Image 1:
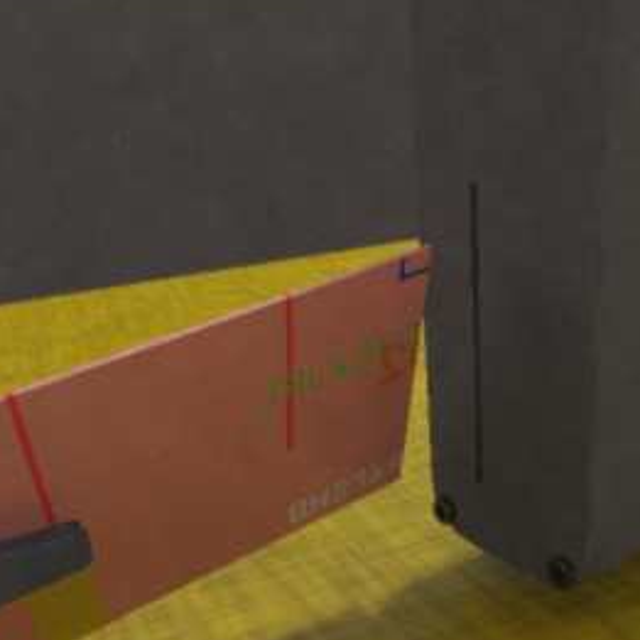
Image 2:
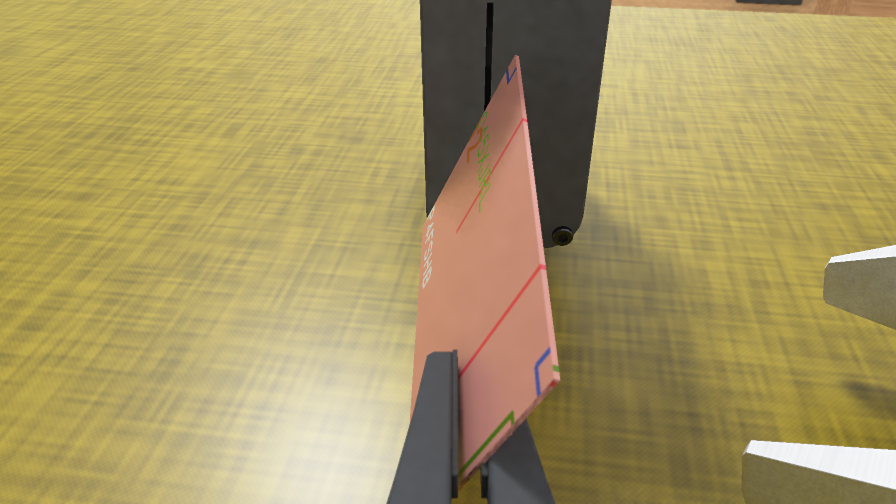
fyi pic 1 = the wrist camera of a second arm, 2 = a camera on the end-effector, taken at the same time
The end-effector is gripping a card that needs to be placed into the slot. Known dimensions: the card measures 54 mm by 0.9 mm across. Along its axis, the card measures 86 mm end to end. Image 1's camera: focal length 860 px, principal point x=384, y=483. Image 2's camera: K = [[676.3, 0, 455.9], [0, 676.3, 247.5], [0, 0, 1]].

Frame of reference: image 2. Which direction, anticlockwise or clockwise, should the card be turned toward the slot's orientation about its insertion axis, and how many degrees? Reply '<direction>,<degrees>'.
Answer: anticlockwise,24
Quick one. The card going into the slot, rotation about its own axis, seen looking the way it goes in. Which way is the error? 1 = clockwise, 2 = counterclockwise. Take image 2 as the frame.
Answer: 1
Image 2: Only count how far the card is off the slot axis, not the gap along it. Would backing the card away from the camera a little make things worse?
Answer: Yes
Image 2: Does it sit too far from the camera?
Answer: Yes.
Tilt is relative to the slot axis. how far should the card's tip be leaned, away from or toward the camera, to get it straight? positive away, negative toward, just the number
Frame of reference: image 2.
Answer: +7°
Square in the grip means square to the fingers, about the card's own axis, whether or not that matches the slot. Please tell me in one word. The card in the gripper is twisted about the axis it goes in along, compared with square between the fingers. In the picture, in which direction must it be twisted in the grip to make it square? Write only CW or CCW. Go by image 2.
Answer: CCW
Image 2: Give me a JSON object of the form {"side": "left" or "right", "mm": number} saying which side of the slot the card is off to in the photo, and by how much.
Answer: {"side": "left", "mm": 5.7}
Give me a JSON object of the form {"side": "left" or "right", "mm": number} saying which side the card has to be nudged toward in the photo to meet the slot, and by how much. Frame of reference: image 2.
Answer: {"side": "right", "mm": 5.7}
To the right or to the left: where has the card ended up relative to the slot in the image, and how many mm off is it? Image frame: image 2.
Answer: To the left, 5.7 mm
